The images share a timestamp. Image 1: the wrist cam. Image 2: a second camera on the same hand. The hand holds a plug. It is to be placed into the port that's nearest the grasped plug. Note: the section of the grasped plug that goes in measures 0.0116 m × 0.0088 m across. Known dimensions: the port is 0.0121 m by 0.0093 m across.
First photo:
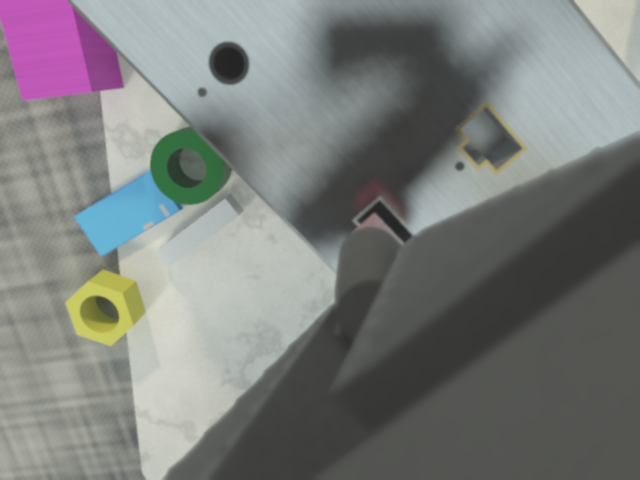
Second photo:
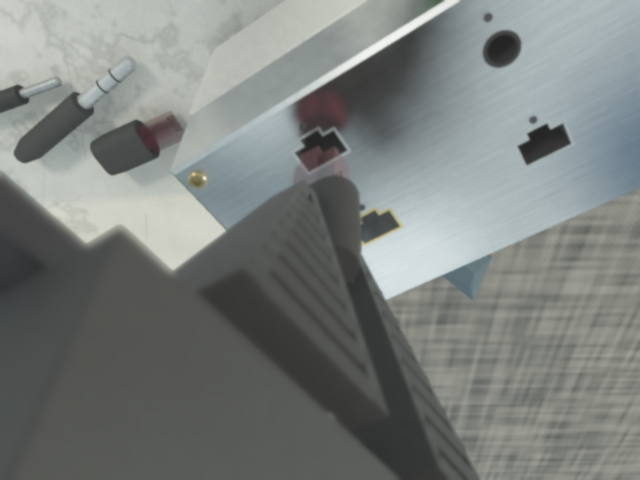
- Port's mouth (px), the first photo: (386, 229)
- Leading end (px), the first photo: (381, 241)
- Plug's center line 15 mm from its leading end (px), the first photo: (383, 269)
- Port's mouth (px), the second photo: (321, 151)
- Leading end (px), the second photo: (321, 166)
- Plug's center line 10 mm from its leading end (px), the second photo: (320, 189)
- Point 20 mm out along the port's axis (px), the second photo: (321, 195)
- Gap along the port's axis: 9 mm
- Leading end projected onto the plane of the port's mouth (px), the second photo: (321, 148)
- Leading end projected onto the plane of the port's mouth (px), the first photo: (381, 229)

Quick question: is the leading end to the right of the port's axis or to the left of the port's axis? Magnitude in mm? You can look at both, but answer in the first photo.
1 mm left

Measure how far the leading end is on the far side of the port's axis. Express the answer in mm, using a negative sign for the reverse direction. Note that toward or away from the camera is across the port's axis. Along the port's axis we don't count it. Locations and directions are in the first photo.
0

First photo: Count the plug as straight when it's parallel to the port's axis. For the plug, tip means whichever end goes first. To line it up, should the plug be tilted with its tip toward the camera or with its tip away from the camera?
Tilt it 2° with its tip away from the camera.

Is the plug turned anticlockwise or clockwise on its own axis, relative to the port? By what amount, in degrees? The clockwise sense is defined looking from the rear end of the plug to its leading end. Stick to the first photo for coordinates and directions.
0 degrees

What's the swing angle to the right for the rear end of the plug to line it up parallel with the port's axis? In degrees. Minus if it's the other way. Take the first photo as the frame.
-1

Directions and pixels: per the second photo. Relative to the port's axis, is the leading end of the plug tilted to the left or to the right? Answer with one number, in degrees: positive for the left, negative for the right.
-2

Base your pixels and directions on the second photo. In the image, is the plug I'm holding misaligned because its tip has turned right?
Yes
